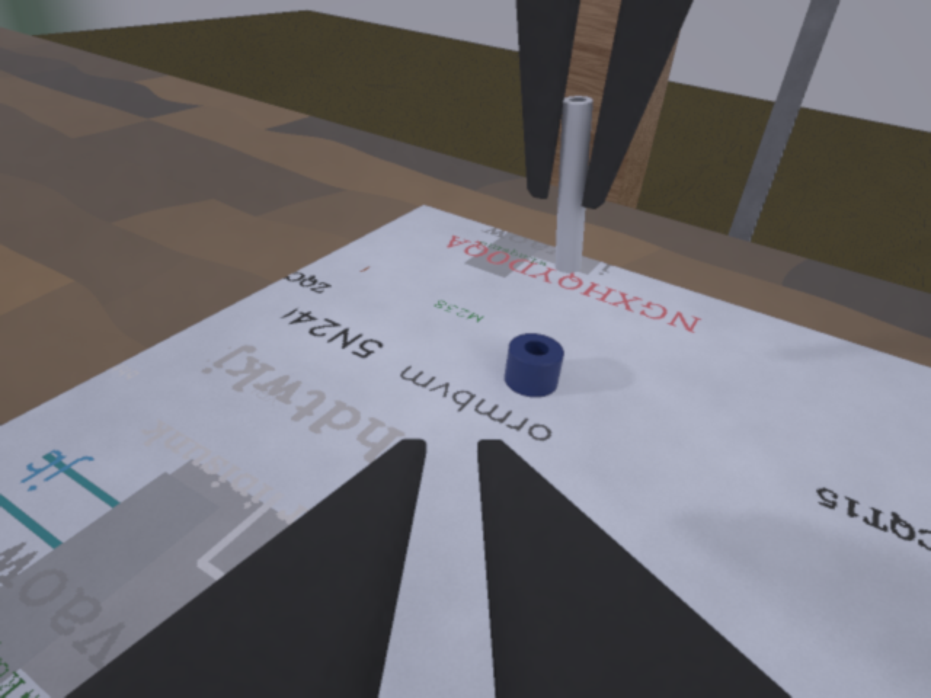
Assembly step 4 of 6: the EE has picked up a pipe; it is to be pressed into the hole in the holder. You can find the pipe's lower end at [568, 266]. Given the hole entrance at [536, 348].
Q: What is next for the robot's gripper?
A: Swing the pipe's top 7° right, pivoting on its lower end. Move the pipe 5.1 mm left and 2.3 mm toward the camera. Then push it straight in.
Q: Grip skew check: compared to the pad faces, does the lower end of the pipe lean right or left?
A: Right
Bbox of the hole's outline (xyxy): [524, 340, 549, 355]
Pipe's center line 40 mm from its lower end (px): [575, 133]
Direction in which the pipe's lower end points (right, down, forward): [0.04, 0.81, 0.58]
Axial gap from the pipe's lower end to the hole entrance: 30.0 mm
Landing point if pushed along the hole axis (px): [552, 347]
